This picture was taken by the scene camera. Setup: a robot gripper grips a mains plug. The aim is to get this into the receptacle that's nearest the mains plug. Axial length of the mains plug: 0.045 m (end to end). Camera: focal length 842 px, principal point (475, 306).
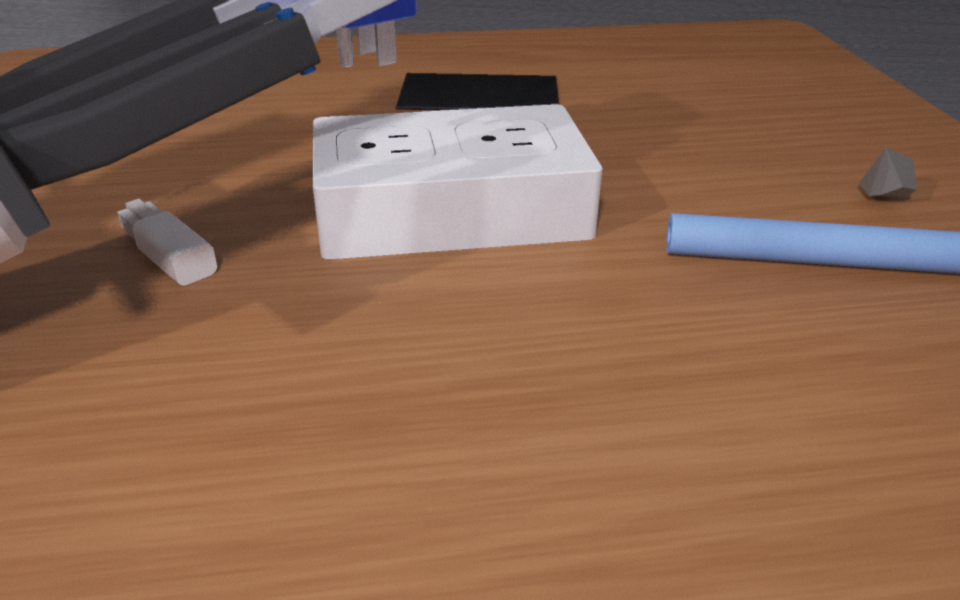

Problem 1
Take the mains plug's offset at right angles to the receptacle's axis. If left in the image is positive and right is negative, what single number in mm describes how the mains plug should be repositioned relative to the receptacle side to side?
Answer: -5 mm
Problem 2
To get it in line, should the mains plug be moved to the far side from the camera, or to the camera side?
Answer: To the far side from the camera, 7 mm.
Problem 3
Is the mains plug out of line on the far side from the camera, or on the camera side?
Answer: On the camera side, 7 mm.
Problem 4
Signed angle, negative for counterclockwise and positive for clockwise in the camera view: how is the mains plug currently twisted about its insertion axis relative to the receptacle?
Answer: -25.6°
